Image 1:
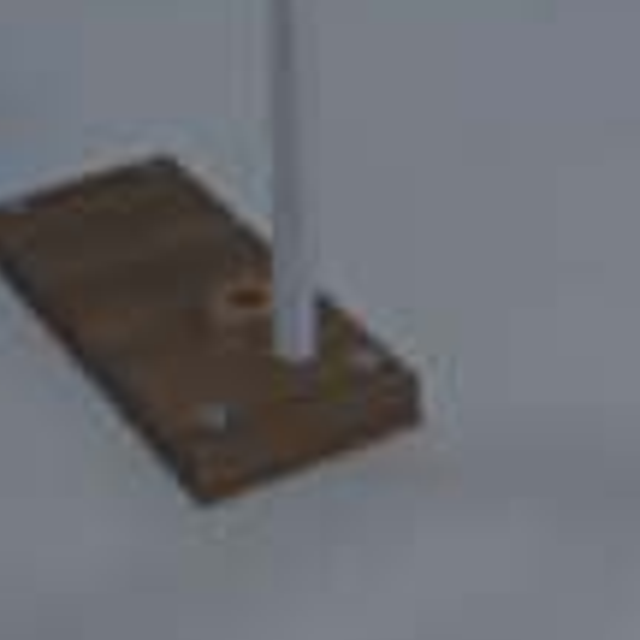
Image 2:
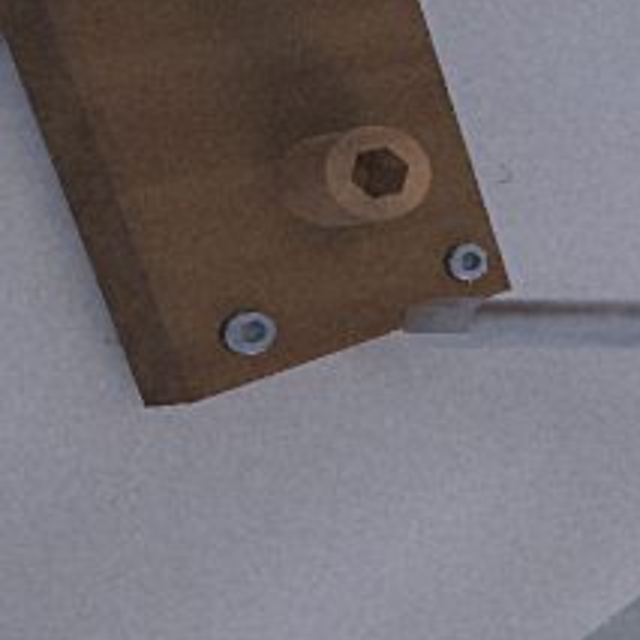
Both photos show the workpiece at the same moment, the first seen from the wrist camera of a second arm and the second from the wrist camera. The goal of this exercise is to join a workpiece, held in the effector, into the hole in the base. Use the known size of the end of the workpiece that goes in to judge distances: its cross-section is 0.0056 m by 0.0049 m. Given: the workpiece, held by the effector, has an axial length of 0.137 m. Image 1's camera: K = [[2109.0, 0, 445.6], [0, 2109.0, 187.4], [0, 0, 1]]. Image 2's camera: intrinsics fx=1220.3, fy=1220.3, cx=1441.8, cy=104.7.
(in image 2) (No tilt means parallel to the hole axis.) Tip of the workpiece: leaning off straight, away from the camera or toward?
Toward
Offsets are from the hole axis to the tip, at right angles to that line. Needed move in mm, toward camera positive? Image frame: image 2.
1.4 mm
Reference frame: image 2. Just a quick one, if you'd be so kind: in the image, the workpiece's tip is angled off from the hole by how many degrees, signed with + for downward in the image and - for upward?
-6°
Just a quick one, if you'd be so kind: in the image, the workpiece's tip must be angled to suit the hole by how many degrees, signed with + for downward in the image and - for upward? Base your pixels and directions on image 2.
+6°
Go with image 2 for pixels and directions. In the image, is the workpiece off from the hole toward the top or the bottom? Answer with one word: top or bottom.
bottom
